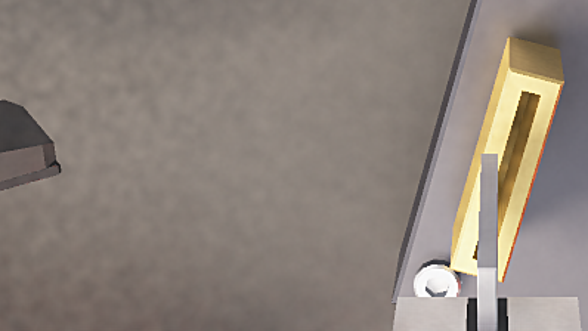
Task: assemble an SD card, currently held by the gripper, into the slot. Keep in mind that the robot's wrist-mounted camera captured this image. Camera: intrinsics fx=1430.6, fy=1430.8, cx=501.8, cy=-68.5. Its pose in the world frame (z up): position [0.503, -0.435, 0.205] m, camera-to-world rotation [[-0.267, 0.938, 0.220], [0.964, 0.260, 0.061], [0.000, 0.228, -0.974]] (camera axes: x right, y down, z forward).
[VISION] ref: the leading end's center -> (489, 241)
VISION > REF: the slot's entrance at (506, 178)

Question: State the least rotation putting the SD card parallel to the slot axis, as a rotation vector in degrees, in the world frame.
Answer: [0, 0, 0]
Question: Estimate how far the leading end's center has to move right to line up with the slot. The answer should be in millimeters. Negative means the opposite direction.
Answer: 2
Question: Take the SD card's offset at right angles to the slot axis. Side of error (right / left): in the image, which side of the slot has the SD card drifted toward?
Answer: Left
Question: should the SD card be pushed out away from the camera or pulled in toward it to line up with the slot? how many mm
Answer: pulled in toward the camera, 7 mm
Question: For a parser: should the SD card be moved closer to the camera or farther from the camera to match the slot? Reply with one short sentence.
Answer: It should be moved closer to the camera.
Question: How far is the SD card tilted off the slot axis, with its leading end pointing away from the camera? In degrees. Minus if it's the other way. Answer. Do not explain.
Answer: 0
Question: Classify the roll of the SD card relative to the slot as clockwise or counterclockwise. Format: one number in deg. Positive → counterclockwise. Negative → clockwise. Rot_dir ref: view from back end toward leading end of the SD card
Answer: 16
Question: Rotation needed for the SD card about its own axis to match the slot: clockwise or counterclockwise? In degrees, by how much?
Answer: 16 deg clockwise
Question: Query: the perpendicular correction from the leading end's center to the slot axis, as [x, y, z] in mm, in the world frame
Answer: [-7.0, 0.3, 0.0]
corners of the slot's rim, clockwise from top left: (522, 90), (541, 95), (490, 263), (472, 259)
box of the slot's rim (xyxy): [472, 90, 541, 263]
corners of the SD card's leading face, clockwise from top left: (481, 153), (497, 153), (497, 326), (481, 326)
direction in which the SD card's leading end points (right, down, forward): [0.00, -0.23, 0.97]
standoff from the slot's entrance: 5 mm
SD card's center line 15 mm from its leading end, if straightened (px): (488, 296)
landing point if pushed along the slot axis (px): (490, 225)
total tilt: 0 deg
